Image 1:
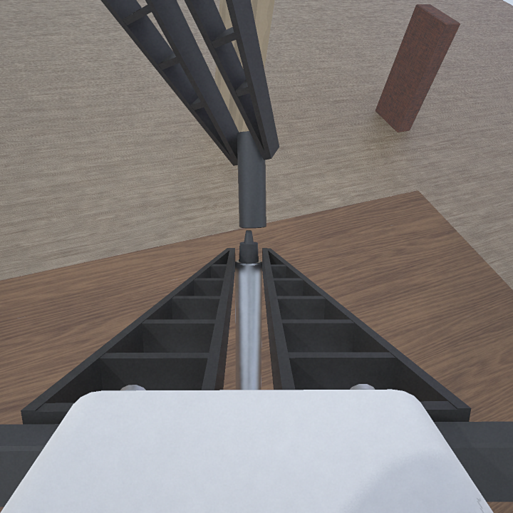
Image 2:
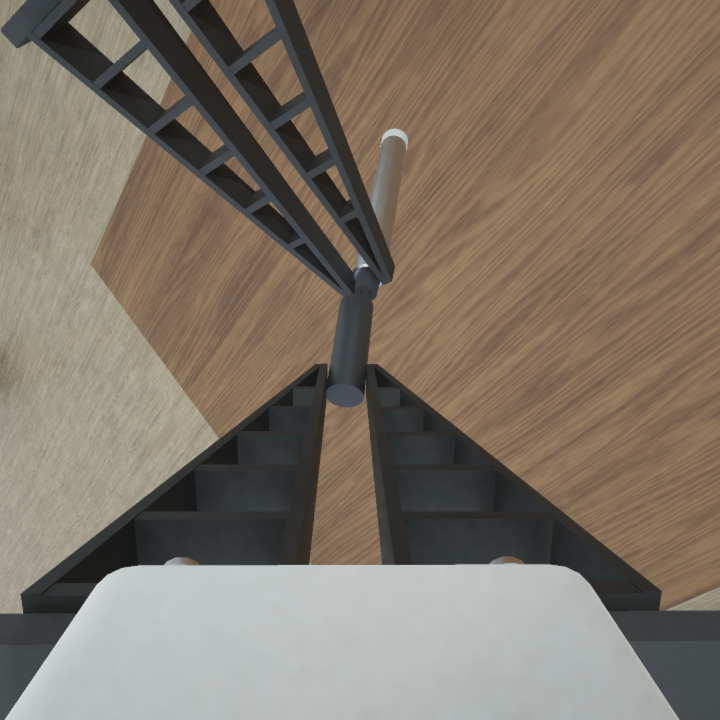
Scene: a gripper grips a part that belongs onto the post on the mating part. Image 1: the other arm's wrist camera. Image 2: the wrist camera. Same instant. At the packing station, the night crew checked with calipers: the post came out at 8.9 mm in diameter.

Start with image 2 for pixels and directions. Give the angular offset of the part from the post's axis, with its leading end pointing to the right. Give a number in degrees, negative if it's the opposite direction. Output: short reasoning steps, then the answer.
Leading end at [356, 305]
30 mm back along its center line: [347, 371]
If it were straight, that would be at [343, 369]
The difference has a component of 4.5 px to the right
At about 3.16 px/mm, that's 4.5 / 3.16 = 1.4 mm
Its rear end leans asin(1.4 / 30) = 3° that way, so its leading end points to the left
So: -3

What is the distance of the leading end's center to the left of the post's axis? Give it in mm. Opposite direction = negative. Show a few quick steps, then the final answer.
Leading end at [356, 305], post at [363, 303]
Gap along the axis ≈ 1.8 mm
Pushed straight on, it lands at [357, 302]
Its miss has a component of 6.7 px to the left
Scale that way ≈ 2.84 px/mm
Offset = 6.7 / 2.84 = 2.4 mm
So: 2.4

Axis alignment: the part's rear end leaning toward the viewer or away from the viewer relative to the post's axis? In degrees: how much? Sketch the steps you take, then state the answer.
If it were straight, the part would be seen about 44° from end-on
It's seen about 45° from end-on
Its rear end leans 45 - 44 = 1° away from the viewer, so its leading end points toward the viewer
So: away, 1 deg

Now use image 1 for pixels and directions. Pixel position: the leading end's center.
[252, 227]

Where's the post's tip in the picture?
[248, 230]

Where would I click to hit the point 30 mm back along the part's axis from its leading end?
[251, 156]

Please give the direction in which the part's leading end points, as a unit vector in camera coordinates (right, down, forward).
[0.02, 0.99, 0.16]

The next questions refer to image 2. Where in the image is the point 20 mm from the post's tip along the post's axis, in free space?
[356, 344]

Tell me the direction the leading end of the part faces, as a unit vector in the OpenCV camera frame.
[0.09, -0.76, 0.64]

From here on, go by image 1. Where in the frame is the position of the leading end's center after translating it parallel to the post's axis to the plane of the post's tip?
[252, 231]
